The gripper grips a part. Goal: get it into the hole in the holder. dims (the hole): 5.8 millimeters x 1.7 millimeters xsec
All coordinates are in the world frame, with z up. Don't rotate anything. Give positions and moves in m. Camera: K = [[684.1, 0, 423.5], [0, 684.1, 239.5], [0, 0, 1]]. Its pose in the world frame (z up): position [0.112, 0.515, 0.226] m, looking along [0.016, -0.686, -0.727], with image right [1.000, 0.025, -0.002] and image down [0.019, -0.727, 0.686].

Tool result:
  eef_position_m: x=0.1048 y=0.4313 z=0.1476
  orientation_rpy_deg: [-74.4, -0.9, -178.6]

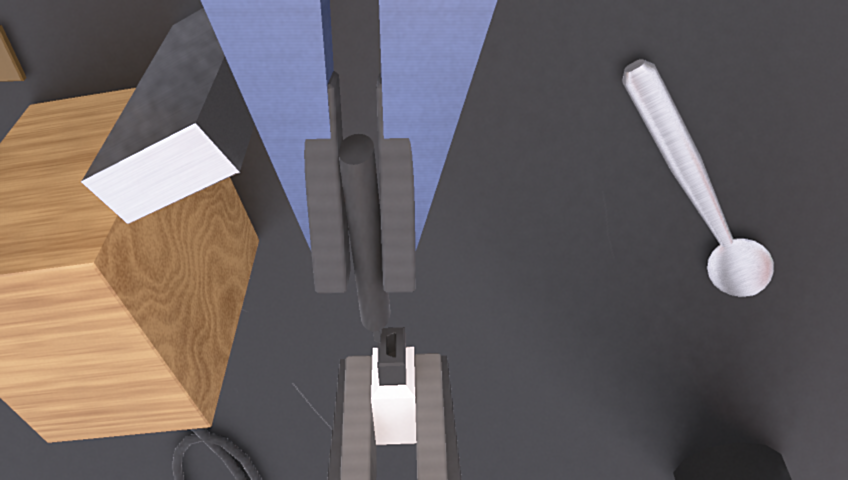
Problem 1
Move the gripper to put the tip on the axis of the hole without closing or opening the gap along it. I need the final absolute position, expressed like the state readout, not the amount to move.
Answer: x=0.1073 y=0.4315 z=0.1496
